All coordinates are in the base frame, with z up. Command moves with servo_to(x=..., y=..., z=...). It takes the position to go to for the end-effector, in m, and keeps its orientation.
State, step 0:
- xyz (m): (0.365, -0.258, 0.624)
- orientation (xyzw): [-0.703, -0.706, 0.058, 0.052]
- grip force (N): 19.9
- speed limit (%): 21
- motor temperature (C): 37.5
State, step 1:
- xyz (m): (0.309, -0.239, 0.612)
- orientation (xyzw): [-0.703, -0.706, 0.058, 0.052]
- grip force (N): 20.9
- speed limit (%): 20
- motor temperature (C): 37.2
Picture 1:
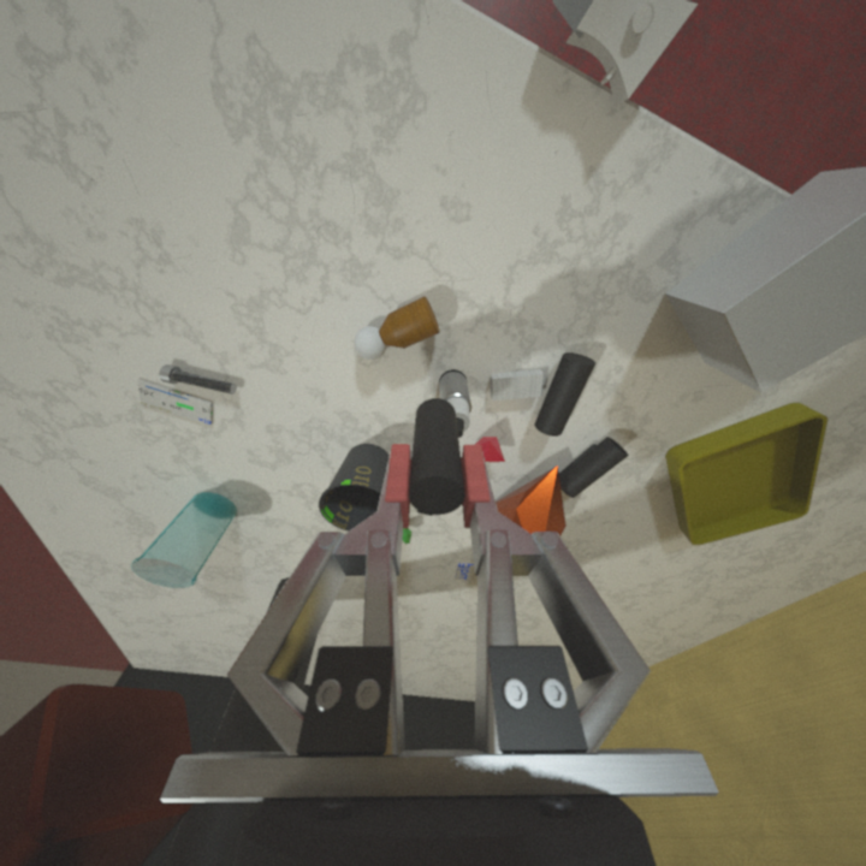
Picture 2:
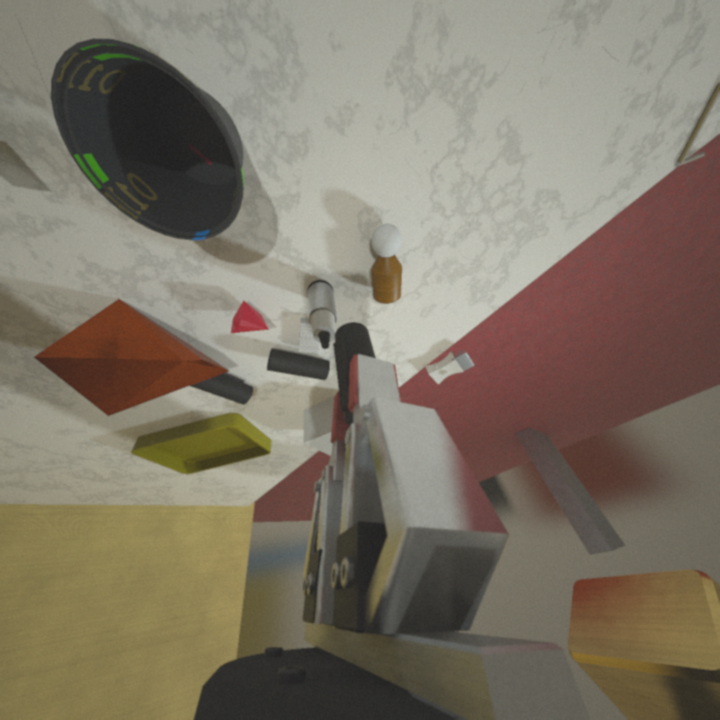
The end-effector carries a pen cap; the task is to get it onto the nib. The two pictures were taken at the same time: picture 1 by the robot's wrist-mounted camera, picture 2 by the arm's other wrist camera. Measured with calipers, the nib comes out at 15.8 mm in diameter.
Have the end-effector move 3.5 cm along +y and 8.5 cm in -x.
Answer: servo_to(x=0.224, y=-0.204, z=0.612)

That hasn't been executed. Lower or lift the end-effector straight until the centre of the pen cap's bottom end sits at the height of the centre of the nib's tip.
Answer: servo_to(x=0.309, y=-0.239, z=0.611)
